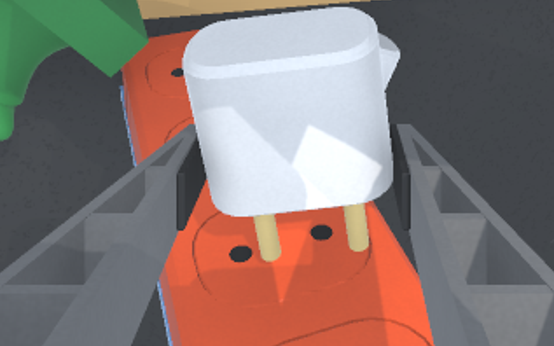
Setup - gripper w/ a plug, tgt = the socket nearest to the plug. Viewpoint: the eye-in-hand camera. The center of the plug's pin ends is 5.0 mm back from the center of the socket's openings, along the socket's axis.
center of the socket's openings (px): x=281, y=242
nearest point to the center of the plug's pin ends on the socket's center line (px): x=281, y=224

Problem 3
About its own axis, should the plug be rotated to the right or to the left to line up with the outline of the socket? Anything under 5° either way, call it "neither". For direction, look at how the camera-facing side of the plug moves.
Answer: right

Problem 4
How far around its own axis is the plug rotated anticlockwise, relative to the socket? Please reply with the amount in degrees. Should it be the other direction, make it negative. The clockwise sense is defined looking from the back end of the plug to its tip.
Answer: -19

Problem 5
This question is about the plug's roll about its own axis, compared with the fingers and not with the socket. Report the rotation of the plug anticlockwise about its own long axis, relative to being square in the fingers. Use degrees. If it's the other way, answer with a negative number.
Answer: +1

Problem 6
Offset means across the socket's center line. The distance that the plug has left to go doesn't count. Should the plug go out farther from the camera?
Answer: Yes

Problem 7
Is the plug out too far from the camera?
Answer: No

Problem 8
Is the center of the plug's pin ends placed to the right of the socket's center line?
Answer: yes

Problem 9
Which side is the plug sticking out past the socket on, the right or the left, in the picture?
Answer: right
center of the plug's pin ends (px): x=315, y=250
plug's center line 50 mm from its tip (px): x=281, y=50

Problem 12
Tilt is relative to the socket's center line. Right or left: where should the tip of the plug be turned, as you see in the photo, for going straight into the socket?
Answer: left

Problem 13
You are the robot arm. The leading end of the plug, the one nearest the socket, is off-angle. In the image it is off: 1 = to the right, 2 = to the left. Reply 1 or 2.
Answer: 1

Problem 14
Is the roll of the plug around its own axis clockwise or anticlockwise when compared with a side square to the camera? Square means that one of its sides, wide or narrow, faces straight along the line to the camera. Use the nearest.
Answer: clockwise

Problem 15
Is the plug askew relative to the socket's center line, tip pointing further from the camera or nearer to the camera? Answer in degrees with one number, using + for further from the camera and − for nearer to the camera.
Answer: +2

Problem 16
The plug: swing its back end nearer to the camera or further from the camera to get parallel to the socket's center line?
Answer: further
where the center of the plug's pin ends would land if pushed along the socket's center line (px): x=315, y=268
